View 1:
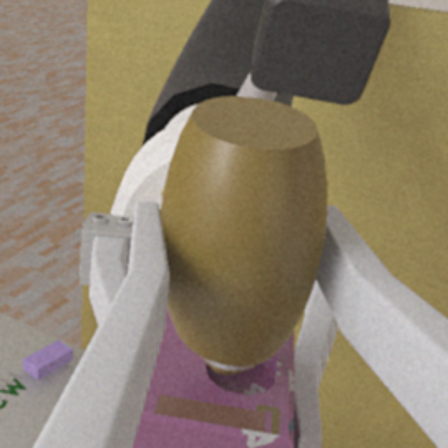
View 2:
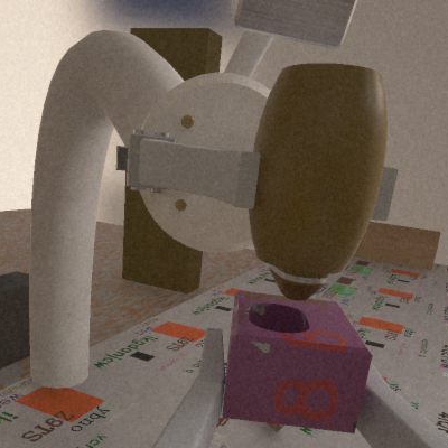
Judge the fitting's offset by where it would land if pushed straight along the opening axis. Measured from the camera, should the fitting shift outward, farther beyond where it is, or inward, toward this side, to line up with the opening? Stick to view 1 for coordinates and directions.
Outward

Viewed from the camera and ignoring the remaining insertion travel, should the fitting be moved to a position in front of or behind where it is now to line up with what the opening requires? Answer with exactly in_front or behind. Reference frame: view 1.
behind

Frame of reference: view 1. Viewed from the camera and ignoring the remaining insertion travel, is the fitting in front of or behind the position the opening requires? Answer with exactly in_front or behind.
in_front

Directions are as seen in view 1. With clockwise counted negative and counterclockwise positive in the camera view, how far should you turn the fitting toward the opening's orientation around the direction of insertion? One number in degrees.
-13.6°

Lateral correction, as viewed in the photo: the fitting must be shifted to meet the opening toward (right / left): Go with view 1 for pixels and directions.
Right

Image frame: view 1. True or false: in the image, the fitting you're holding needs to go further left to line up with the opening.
False
